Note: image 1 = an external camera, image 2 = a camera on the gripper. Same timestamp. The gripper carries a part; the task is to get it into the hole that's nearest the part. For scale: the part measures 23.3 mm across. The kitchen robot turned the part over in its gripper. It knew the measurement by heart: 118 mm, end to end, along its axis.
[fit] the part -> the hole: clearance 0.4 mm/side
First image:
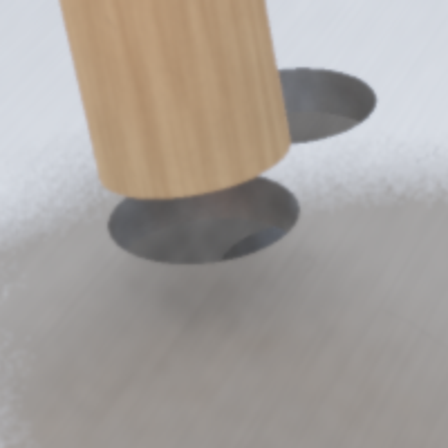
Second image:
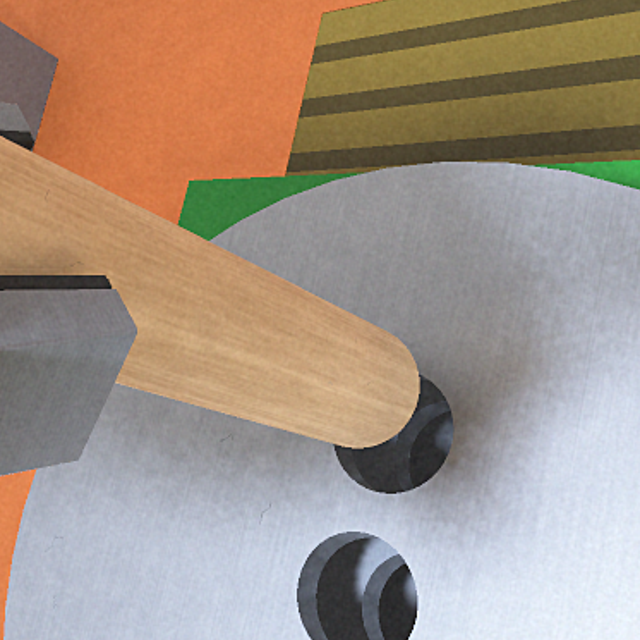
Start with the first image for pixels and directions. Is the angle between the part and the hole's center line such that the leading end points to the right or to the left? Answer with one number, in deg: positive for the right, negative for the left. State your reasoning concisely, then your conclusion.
Leading end at (195, 159)
10 mm back along its center line: (178, 79)
If it were straight, that would be at (185, 82)
The difference has a component of 6.7 px to the left
At about 8.58 px/mm, that's 6.7 / 8.58 = 0.8 mm
Its tail end leans asin(0.8 / 10) = 5° that way, so its leading end points to the right
Answer: 5

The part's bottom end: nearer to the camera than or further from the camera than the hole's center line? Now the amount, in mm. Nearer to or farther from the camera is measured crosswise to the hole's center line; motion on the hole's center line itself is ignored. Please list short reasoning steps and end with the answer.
The first image: leading end at (195, 159), hole at (203, 216)
The second image: leading end at (356, 385), hole at (390, 430)
Let g be the gap along the axis, d the offset away from the first image's camera, and s the offset to the right in the first image
s ≈ -0.3 mm
In the first image it looks 6.7 mm out along the axis: 0.88 g + 0.47 d = 6.7
In the second image it looks 8.5 mm out along the axis: 0.5 g - 0.54 d + 0.68 s = 8.5
Solving: g = 10.9 mm, d = -6.1 mm
Answer: Nearer, 6.1 mm

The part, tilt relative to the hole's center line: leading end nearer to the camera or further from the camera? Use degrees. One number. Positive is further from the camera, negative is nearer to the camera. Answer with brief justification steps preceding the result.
If it were straight, the part would be seen about 64° from end-on
It's seen about 70° from end-on
Its tail end leans 70 - 64 = 6° further from the camera, so its leading end points nearer to the camera
Answer: -6

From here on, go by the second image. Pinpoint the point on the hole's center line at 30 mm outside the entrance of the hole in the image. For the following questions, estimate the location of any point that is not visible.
(304, 391)

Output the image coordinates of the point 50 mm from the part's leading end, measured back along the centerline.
(218, 332)

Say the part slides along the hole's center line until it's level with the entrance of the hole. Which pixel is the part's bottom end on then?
(385, 399)

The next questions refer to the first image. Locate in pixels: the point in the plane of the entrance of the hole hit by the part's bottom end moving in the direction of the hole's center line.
(204, 239)

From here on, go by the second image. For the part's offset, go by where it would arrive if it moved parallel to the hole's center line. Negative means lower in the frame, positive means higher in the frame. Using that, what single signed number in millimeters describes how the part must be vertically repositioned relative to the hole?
-4.9 mm

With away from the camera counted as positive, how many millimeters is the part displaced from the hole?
3.7 mm

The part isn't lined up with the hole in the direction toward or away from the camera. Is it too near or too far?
Too far
